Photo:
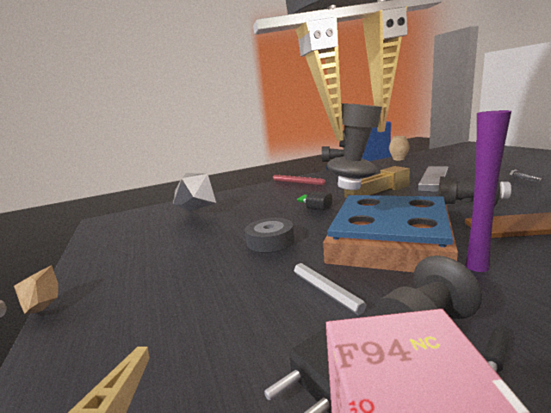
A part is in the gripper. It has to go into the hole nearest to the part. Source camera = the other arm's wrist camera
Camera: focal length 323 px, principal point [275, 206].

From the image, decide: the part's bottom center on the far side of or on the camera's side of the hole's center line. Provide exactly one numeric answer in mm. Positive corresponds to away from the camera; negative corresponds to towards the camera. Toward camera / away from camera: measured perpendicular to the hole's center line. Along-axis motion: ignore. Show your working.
Bottom at [348, 186], hole at [361, 219]
Gap along the axis ≈ 30.9 mm
Pushed straight in, it lands at [350, 223]
Its miss has a component of 3.4 px towards the camera
Scale that way ≈ 0.47 px/mm
Offset = 3.4 / 0.47 = 7.2 mm
=> -7.2

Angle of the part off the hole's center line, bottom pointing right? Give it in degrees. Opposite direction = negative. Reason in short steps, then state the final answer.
Bottom at [348, 186]
50 mm back along its center line: [358, 120]
If it were straight, that would be at [346, 120]
The difference has a component of 12.3 px right
At about 1.42 px/mm, that's 12.3 / 1.42 = 8.7 mm
Its tail end leans asin(8.7 / 50) = 10° that way, so its bottom points left
=> -10
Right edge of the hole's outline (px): [373, 219]
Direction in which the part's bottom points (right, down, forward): [-0.07, 0.94, 0.34]
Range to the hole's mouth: 27.5 cm
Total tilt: 10°
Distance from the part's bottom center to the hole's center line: 11.4 mm
